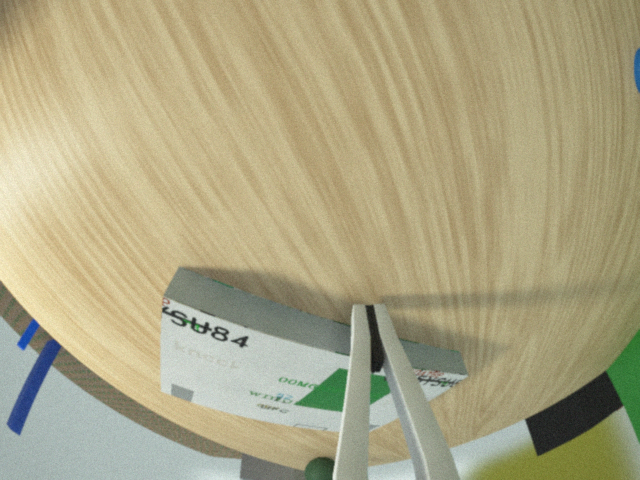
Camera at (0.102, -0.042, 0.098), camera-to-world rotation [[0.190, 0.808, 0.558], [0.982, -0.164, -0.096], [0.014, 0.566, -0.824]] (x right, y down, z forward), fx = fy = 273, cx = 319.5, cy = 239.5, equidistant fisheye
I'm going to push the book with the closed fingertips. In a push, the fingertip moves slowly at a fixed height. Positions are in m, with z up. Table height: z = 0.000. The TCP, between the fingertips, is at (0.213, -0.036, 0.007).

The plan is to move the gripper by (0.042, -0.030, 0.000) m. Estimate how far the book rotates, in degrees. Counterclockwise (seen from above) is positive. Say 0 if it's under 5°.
0
